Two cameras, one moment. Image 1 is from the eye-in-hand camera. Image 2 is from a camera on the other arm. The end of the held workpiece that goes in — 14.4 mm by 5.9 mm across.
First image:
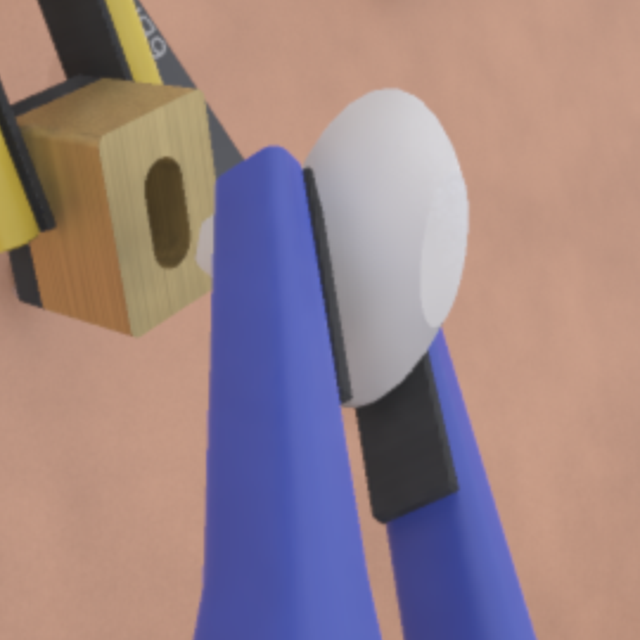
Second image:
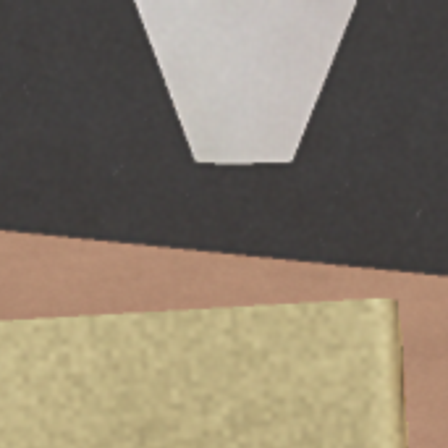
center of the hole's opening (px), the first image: (168, 213)
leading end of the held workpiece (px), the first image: (205, 243)
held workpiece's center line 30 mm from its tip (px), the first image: (382, 247)
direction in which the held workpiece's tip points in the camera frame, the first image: [-0.61, -0.04, 0.79]
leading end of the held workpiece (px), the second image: (244, 161)
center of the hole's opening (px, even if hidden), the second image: (195, 337)
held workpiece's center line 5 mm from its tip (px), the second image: (246, 58)
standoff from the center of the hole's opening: 9 mm
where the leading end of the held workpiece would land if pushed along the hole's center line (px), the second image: (254, 335)
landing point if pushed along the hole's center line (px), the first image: (155, 232)
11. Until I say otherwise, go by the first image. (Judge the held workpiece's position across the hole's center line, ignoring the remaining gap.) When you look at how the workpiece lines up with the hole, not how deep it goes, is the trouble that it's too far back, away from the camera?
No
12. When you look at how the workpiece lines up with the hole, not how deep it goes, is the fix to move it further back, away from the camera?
Yes
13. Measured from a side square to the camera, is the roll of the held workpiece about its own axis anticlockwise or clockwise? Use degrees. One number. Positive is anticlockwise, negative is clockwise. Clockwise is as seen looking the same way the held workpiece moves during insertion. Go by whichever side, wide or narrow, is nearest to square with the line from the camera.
-11
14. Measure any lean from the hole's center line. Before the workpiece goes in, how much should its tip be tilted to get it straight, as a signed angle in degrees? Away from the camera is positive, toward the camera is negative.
-11°
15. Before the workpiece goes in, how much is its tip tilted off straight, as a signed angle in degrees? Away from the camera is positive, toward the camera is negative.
+11°
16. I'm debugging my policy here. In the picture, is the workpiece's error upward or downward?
Downward
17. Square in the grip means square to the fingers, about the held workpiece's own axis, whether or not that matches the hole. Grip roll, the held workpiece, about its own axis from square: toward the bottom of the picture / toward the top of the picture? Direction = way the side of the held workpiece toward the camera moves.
down
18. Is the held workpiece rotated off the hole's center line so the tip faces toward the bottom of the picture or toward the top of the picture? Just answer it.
down
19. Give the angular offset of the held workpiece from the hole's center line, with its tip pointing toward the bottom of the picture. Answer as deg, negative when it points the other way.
+8
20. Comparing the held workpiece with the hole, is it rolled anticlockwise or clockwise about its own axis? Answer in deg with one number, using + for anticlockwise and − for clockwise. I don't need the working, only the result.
-34
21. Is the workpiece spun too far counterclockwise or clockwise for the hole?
Clockwise
